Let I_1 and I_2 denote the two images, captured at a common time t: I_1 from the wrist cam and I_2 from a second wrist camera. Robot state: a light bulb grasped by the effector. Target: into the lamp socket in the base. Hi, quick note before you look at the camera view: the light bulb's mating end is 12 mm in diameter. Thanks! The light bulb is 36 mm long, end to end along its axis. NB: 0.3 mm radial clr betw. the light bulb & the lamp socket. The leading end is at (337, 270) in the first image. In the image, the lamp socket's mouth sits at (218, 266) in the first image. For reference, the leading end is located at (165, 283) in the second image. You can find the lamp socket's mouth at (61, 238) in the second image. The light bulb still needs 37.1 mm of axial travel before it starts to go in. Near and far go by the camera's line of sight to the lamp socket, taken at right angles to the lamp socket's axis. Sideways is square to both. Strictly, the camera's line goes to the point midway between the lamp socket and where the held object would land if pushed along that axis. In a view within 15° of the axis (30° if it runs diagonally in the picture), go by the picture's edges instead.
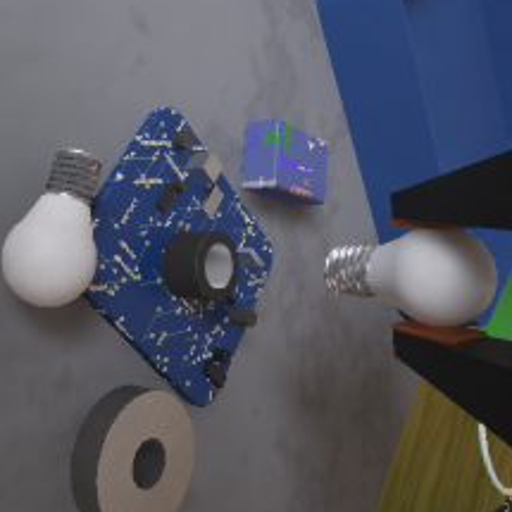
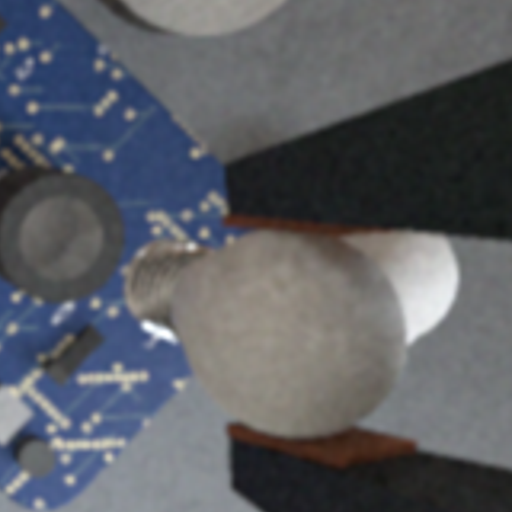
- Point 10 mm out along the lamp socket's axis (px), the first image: (248, 267)
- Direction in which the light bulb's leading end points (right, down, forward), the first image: [-0.64, 0.08, 0.77]
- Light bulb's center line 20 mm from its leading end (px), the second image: (260, 319)
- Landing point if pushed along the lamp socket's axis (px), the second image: (68, 239)
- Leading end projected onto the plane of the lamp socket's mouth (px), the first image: (216, 266)
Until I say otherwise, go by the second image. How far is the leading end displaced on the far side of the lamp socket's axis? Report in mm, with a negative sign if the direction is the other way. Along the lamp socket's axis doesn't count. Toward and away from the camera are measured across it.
1.1
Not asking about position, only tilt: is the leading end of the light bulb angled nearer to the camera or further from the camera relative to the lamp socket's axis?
Nearer
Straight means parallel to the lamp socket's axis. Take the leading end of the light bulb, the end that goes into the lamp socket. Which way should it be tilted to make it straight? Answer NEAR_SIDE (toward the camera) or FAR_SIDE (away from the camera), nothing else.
FAR_SIDE
